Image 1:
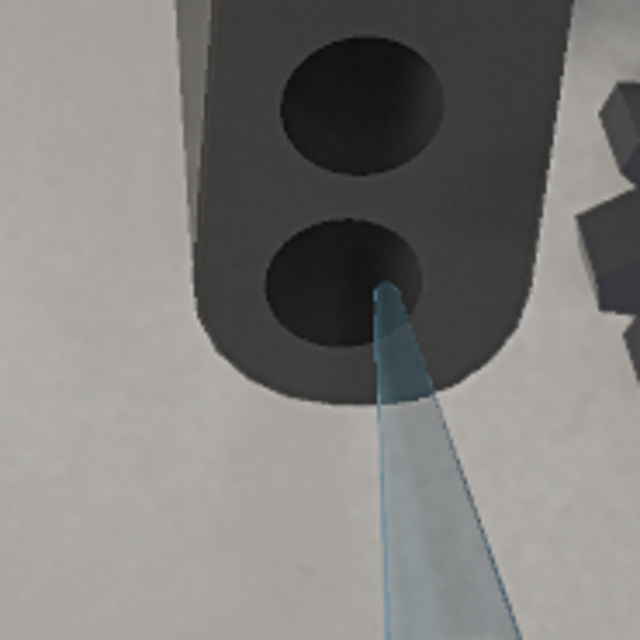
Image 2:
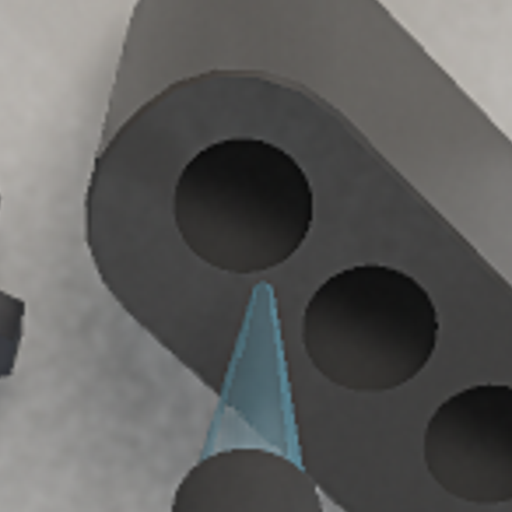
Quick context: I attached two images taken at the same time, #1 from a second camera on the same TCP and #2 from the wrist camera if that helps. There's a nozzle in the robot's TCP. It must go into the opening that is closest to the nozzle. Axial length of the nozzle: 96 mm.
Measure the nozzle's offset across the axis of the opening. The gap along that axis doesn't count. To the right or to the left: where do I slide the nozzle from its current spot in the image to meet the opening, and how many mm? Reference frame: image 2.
To the left, 2 mm

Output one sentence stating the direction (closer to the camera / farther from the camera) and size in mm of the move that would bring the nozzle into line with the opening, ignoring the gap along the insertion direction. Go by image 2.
Move it 4 mm closer to the camera.

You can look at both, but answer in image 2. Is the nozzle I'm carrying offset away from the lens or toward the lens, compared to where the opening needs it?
It's offset away from the lens.

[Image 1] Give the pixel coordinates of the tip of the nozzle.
[386, 292]

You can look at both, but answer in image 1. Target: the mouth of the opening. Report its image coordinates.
[343, 284]

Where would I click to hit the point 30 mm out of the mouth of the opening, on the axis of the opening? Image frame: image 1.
[395, 602]

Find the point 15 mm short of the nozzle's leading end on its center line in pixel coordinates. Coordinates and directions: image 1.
[415, 445]

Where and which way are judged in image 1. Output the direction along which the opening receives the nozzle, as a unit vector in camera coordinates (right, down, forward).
[0.01, -0.42, 0.91]

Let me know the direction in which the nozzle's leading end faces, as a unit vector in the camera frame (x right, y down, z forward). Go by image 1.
[0.01, -0.42, 0.91]

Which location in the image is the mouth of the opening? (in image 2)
[243, 206]

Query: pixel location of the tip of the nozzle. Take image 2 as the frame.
[263, 292]

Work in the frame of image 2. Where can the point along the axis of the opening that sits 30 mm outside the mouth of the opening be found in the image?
[227, 373]

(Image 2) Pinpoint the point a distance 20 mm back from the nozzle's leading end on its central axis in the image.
[254, 408]

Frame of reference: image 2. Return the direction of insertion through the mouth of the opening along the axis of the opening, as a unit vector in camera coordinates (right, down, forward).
[0.03, -0.59, 0.80]

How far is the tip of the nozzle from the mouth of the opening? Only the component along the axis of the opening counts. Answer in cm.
0.7 cm

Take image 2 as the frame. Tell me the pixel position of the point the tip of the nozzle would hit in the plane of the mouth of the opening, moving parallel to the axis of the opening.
[265, 259]

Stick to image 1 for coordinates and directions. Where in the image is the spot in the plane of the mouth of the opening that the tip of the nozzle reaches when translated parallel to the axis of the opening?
[375, 233]
